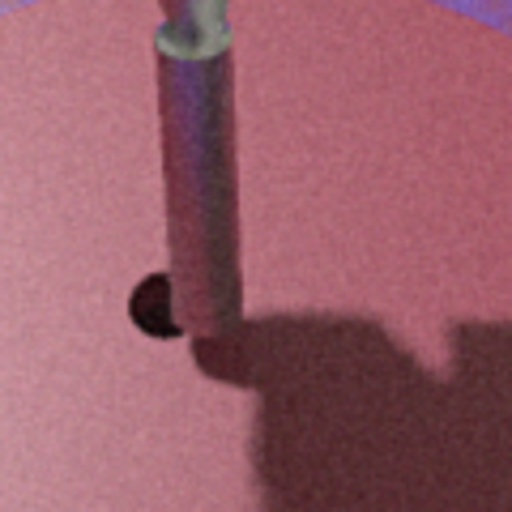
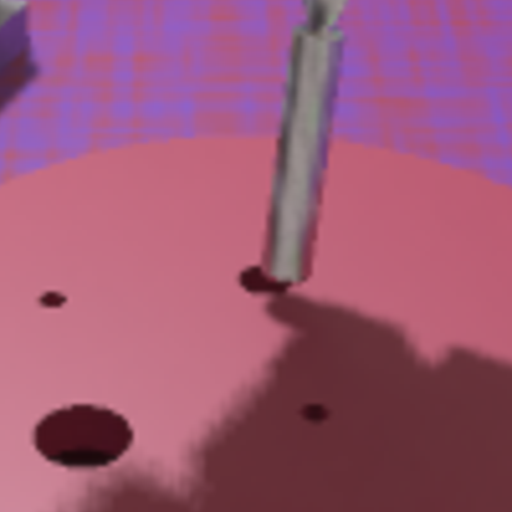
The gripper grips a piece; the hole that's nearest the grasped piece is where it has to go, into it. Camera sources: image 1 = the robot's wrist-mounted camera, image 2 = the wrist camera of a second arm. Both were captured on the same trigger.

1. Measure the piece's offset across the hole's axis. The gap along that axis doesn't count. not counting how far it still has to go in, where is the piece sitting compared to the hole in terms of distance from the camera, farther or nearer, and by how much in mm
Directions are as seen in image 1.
nearer, 2.6 mm
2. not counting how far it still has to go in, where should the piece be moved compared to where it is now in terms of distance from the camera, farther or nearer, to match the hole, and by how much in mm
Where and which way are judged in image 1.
farther, 2.6 mm
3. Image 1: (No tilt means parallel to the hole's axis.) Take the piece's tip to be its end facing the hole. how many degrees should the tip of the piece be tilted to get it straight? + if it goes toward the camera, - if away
-19°
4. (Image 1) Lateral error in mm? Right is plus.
3.3 mm
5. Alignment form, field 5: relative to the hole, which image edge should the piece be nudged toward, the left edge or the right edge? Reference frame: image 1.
Left edge
